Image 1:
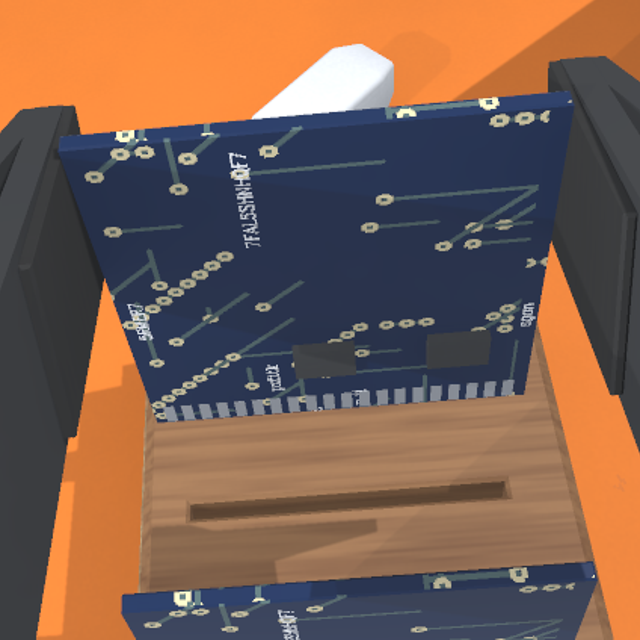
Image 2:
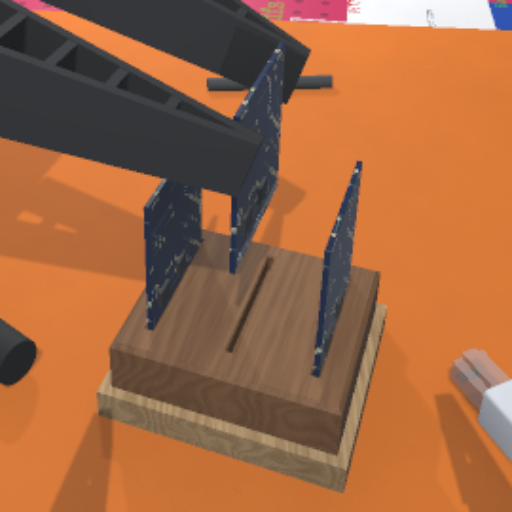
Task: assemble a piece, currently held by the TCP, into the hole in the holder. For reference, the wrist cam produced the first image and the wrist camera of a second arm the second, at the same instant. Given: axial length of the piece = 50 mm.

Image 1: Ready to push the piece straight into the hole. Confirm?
Yes. It's lined up and straight, so push it straight in.
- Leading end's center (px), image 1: (338, 403)
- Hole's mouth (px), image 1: (347, 499)
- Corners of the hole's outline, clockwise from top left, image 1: (190, 502), (505, 479), (508, 495), (189, 518)
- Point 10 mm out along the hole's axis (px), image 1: (344, 468)
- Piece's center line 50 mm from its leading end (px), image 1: (313, 122)
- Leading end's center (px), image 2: (254, 227)
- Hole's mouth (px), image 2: (252, 300)
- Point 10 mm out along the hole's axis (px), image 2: (253, 276)
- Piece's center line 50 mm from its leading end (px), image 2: (261, 77)
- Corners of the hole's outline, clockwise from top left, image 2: (268, 255), (274, 257), (233, 352), (226, 350)
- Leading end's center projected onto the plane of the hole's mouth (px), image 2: (251, 300)
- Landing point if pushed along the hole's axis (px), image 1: (347, 500)
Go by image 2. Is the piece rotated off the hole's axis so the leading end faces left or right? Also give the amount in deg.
0.0 deg
